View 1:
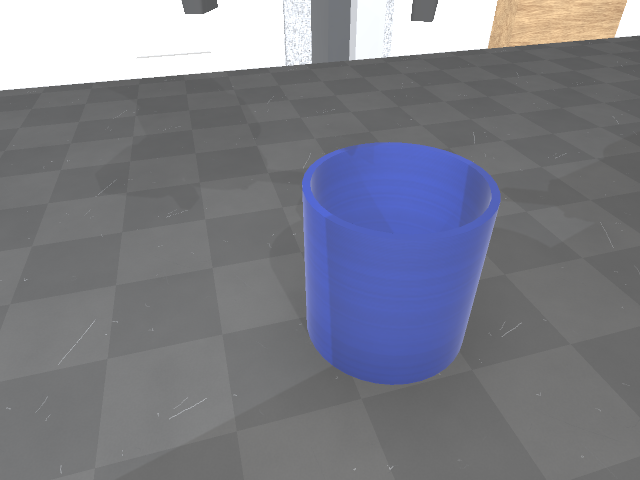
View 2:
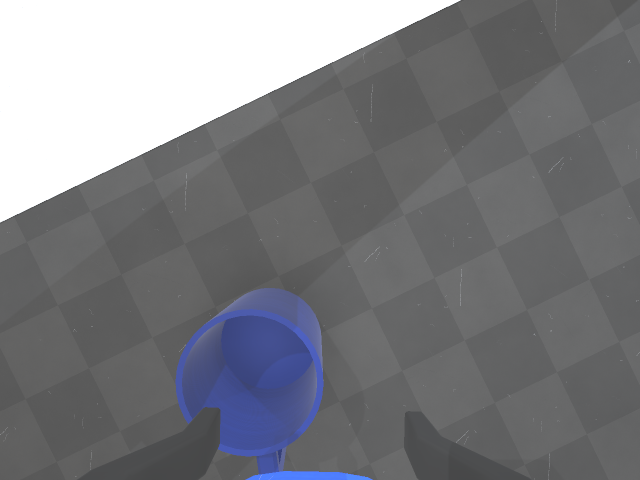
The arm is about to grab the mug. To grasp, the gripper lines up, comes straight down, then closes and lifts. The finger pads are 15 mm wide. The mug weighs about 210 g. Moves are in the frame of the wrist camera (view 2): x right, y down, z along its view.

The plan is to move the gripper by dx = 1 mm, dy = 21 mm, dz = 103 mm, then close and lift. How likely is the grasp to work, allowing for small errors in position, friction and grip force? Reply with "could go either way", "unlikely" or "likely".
likely
